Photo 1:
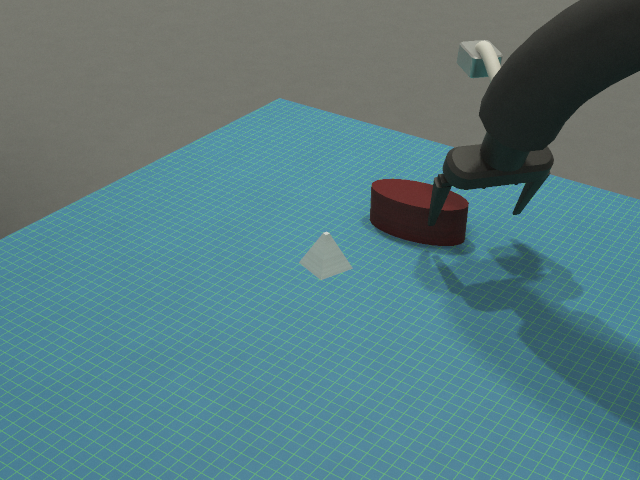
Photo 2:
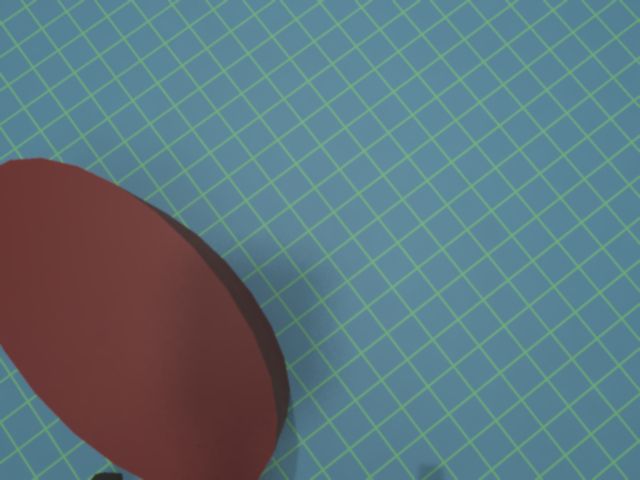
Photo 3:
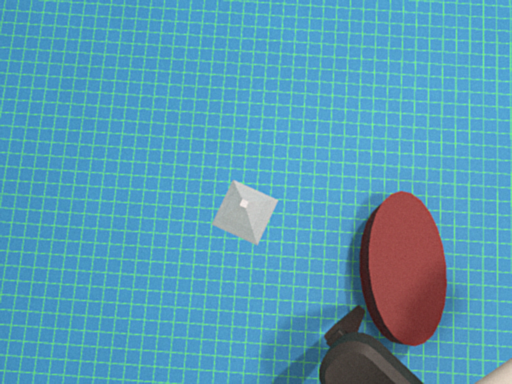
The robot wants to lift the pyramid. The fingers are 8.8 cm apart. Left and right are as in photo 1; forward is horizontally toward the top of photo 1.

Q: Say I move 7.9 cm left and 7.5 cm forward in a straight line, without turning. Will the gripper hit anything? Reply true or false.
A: true
